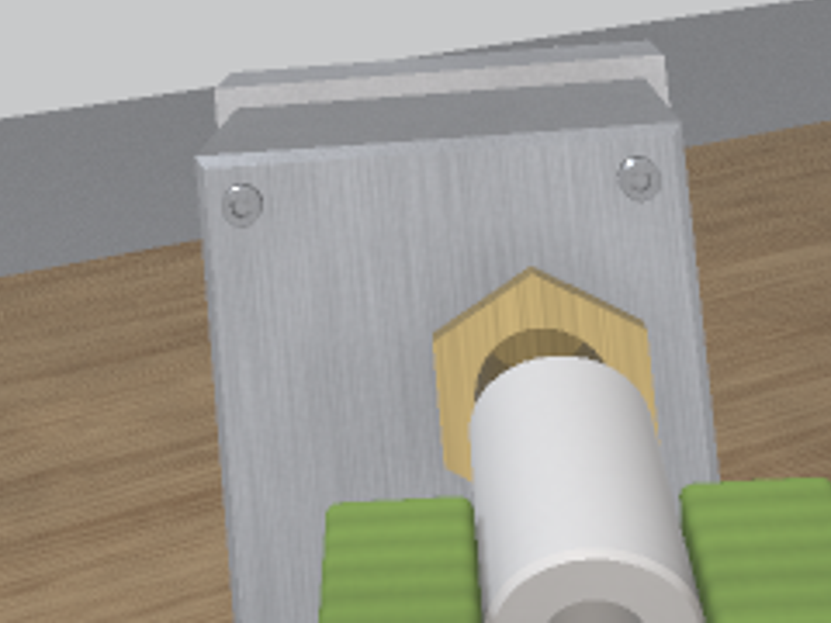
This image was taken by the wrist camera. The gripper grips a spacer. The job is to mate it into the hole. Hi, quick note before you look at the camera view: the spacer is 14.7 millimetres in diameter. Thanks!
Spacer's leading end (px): (560, 432)
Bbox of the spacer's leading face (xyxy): [469, 356, 652, 505]
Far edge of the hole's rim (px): (557, 471)
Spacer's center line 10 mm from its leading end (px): (578, 539)
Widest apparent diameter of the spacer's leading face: 183 px
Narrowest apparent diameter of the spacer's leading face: 148 px
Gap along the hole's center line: 36 mm
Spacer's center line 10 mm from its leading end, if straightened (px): (572, 498)
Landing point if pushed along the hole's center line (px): (532, 276)
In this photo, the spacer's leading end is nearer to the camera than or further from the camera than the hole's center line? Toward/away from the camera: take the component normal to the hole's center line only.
Nearer
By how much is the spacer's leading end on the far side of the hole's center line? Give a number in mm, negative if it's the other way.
-13
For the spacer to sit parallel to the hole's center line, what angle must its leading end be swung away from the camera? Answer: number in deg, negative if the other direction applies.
19
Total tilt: 19 deg
